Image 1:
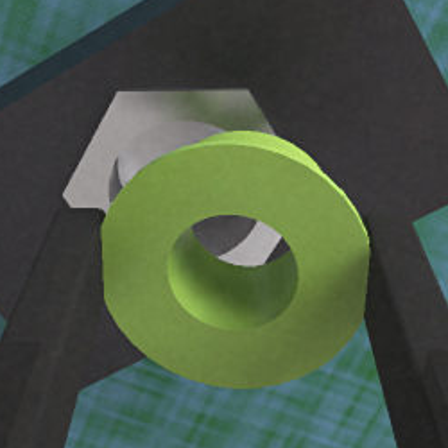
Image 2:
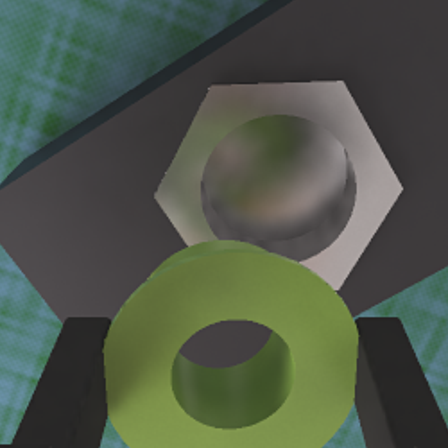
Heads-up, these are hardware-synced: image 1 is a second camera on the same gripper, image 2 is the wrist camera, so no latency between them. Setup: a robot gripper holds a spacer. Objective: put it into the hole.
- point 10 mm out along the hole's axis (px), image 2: (280, 204)
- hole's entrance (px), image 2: (278, 192)
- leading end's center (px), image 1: (245, 215)
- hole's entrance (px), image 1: (186, 194)
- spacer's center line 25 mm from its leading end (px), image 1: (232, 272)

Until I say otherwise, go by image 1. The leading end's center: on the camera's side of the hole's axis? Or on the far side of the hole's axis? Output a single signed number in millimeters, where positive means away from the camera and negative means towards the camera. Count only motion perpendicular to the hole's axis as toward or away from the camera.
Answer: -16.7
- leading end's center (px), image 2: (220, 320)

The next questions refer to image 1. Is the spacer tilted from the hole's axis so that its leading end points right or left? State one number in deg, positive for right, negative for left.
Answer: 6

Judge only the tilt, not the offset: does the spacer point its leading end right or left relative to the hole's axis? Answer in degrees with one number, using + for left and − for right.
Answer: -6
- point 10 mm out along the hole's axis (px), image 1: (184, 209)
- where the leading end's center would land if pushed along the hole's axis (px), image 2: (223, 248)
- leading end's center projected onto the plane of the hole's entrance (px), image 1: (243, 139)
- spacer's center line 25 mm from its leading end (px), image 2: (233, 374)
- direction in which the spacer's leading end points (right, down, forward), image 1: [0.11, -0.39, 0.91]
